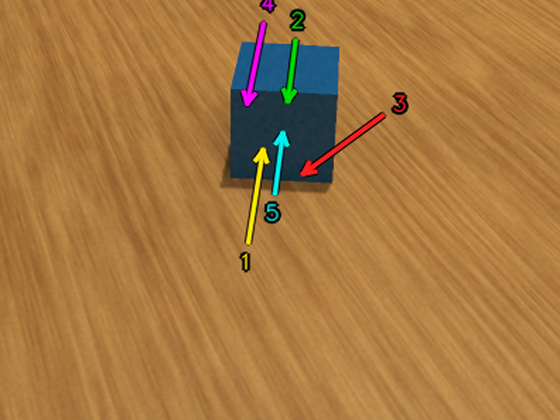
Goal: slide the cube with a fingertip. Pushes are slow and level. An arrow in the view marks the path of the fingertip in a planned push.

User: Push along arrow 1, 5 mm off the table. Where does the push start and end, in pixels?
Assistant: From [248, 243] to [263, 150]

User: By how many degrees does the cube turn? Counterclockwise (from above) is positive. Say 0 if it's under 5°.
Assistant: -33
